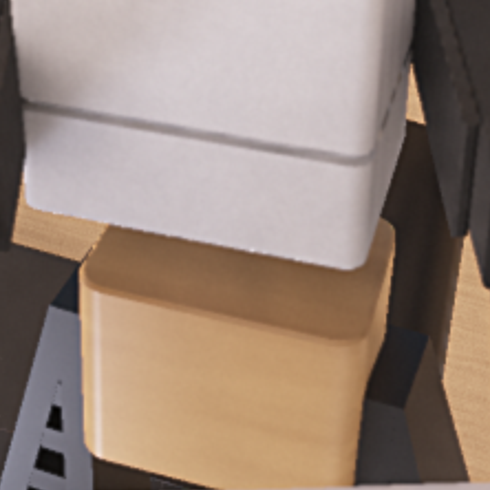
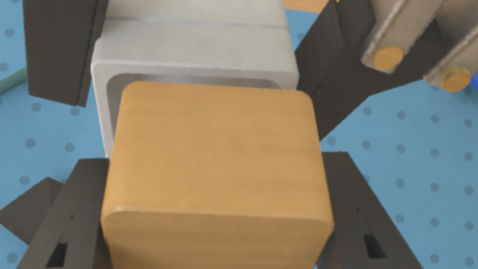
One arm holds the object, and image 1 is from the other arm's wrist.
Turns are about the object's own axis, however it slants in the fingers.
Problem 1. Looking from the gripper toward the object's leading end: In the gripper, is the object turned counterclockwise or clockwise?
clockwise
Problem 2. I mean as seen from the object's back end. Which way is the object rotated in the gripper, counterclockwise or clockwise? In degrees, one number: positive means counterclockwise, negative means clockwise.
-5
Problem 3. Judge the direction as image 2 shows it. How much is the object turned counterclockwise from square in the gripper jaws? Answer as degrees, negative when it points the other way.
-5
